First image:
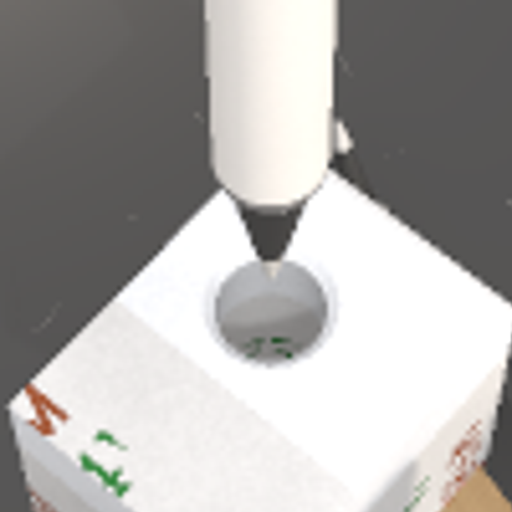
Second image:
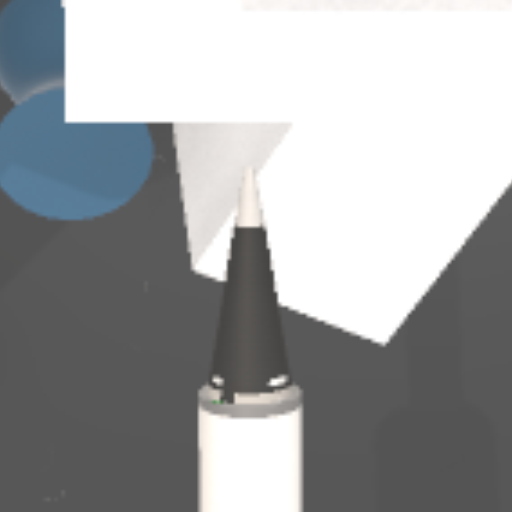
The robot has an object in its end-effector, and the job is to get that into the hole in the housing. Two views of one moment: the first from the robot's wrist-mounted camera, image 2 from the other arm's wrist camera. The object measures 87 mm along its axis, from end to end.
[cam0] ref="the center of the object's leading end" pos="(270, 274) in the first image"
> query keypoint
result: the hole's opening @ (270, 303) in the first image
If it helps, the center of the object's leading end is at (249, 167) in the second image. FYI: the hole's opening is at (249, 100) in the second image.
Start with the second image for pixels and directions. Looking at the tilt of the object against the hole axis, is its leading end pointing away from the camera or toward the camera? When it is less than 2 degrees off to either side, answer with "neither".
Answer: neither
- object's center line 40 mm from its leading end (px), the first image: (270, 63)
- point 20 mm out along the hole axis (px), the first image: (270, 211)
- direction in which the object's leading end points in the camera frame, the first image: [-0.01, 0.54, 0.84]
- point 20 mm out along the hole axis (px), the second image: (249, 295)
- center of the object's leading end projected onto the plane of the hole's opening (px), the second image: (249, 100)
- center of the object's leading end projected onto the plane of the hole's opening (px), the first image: (270, 303)
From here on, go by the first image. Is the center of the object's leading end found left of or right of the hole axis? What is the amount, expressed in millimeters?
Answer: 0.0 mm
